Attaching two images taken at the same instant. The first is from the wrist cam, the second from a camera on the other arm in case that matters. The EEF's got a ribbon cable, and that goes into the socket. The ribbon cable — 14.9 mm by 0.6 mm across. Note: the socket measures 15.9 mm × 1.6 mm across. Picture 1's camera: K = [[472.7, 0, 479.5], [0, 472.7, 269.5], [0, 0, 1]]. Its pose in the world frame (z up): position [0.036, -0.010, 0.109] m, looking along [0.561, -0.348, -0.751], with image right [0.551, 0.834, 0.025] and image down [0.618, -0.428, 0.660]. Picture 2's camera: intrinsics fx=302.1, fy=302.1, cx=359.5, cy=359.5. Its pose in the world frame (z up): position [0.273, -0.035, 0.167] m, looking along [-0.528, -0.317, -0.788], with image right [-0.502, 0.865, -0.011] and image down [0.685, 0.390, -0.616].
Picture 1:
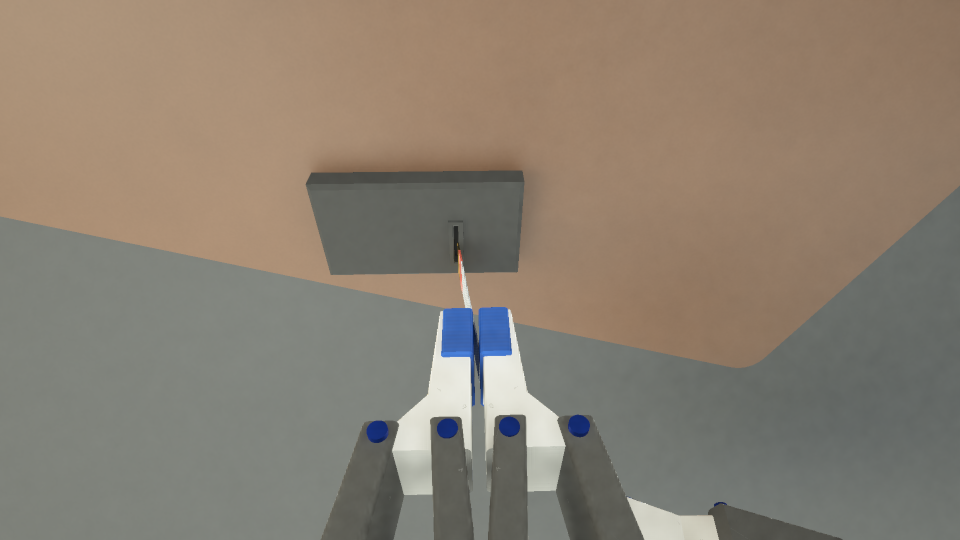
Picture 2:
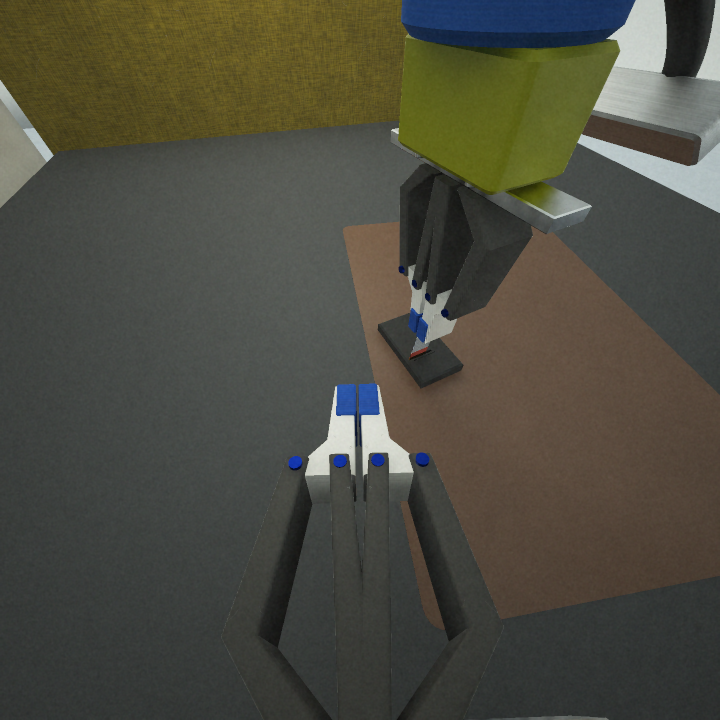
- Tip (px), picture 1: (458, 259)
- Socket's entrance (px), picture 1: (456, 245)
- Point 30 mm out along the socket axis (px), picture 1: (455, 307)
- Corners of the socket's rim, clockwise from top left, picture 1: (453, 226), (458, 226), (459, 262), (454, 262)
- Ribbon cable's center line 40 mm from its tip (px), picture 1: (475, 346)
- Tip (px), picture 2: (416, 356)
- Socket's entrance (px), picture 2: (423, 353)
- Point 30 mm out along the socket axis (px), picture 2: (429, 326)
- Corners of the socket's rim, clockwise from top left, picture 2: (413, 356), (430, 349), (432, 350), (415, 357)
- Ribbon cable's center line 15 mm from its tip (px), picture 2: (421, 346)
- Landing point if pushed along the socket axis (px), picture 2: (416, 356)
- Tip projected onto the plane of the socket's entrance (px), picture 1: (458, 258)
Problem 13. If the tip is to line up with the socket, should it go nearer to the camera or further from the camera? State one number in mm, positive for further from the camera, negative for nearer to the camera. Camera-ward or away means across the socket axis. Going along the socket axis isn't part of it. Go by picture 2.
4.8
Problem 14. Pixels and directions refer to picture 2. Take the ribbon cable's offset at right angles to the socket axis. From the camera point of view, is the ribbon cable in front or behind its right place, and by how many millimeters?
In front, 4.8 mm
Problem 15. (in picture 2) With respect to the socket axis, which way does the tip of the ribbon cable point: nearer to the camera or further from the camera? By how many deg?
Further, 5°
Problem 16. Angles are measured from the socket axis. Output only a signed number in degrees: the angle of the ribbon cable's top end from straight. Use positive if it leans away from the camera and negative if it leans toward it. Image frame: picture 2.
-5
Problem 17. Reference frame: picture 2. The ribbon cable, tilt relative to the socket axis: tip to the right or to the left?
Left
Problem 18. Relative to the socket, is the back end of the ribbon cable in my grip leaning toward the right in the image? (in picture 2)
Yes
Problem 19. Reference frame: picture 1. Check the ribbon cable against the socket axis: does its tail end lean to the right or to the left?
Right
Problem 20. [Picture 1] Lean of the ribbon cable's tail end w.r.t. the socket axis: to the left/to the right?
Right
